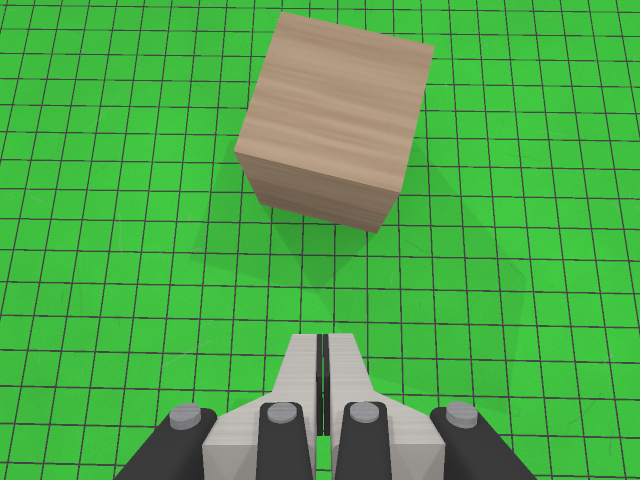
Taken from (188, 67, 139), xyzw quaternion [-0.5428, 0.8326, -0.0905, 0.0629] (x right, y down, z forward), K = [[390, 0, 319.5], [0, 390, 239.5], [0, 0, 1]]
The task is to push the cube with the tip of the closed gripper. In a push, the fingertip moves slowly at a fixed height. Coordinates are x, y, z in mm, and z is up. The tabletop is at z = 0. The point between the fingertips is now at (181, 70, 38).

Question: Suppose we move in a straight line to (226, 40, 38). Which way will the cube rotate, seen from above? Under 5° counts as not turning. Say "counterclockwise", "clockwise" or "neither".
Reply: counterclockwise

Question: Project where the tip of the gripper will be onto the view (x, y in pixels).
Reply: (355, 157)
